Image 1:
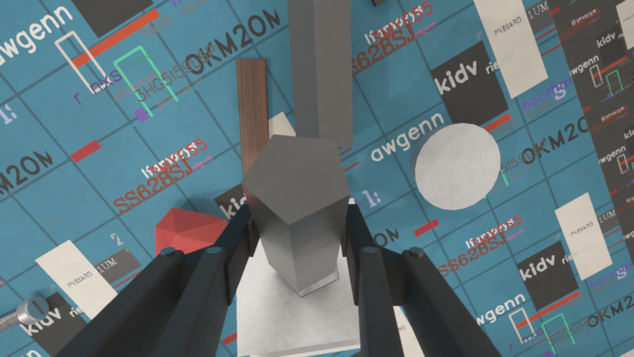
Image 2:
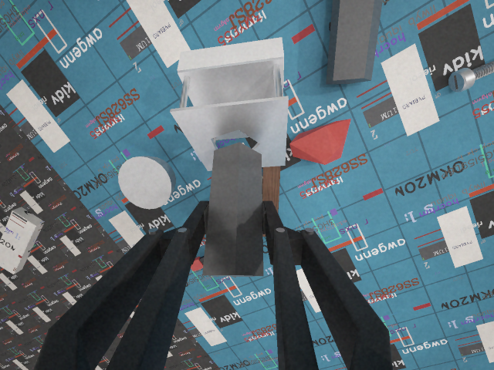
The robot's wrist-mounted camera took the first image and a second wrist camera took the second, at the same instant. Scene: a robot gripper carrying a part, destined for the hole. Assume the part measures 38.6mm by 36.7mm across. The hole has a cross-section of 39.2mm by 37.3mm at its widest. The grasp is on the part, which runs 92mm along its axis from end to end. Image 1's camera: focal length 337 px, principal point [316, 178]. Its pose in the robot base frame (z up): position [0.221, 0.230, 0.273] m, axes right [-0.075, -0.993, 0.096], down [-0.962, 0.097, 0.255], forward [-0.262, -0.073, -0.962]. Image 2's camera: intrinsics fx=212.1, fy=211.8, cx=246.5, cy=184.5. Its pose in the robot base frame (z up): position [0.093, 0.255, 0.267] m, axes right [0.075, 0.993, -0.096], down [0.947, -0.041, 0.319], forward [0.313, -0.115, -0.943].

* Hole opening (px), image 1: [307, 262]
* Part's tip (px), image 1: [303, 257]
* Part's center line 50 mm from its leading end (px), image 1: [300, 222]
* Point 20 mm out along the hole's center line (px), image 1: [306, 251]
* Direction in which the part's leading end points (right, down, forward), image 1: [-0.01, 0.53, 0.85]
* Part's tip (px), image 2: [237, 156]
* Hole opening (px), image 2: [234, 146]
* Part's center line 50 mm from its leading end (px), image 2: [235, 214]
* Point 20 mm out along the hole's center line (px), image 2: [234, 166]
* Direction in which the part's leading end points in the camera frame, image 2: [0.01, -0.91, 0.42]
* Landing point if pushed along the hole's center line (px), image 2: [237, 145]
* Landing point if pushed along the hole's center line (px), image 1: [303, 263]

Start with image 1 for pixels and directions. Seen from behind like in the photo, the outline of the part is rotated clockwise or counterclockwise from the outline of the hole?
counterclockwise

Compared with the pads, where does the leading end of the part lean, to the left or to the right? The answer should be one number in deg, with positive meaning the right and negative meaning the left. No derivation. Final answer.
-0.8

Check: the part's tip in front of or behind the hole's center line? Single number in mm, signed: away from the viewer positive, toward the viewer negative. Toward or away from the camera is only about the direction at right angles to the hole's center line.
0

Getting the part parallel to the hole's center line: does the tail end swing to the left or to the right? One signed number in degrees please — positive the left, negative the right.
1.1

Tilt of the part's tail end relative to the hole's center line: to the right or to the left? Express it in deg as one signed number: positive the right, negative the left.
1.1
